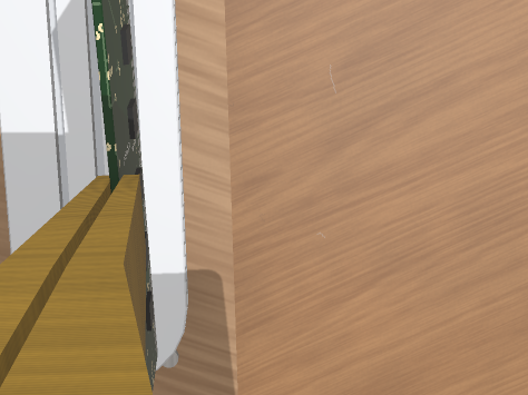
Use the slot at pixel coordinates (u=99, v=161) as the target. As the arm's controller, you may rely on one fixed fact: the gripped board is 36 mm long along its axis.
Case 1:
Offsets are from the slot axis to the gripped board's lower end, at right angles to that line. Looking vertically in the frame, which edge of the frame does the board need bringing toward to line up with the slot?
The bottom edge
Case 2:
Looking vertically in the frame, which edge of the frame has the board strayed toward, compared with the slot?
The top edge
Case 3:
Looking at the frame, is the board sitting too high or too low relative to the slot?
Too high
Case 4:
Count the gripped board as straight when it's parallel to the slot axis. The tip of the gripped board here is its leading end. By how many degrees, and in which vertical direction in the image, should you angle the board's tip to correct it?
16° down
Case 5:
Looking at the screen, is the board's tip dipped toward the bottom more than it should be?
No
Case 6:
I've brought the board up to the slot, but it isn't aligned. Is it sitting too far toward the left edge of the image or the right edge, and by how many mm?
The right edge, 12.5 mm
